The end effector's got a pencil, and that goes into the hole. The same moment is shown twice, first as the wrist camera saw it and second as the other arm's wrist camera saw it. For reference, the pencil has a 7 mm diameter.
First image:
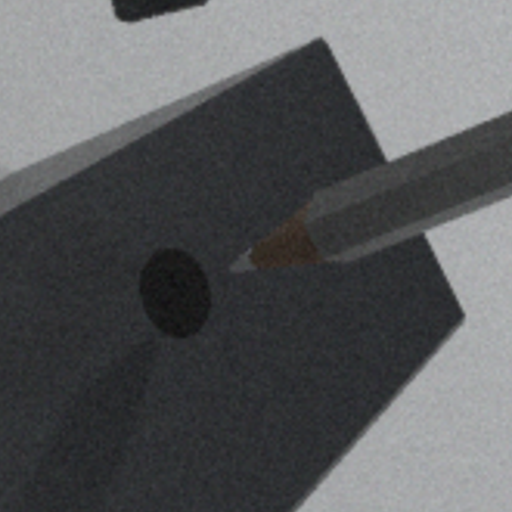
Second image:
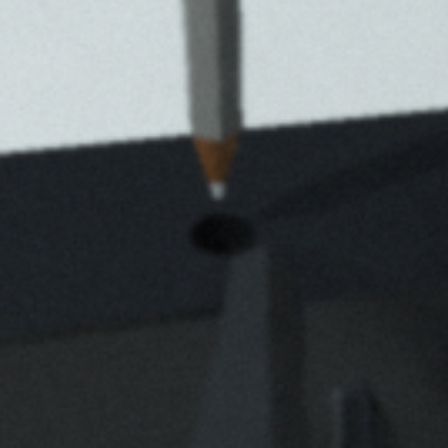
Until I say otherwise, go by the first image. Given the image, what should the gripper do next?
It's lined up and straight, so guide it straight in.
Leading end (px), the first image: [233, 267]
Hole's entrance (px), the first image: [176, 292]
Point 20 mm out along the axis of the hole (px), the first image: [354, 220]
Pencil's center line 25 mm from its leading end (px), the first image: [461, 174]
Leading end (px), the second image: [218, 196]
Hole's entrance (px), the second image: [222, 233]
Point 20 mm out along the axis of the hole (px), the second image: [219, 104]
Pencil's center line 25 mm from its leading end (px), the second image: [211, 20]
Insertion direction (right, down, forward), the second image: [-0.08, 0.77, 0.63]
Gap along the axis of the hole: 6.2 mm
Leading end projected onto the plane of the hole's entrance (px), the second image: [219, 234]
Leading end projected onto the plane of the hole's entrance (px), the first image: [179, 289]
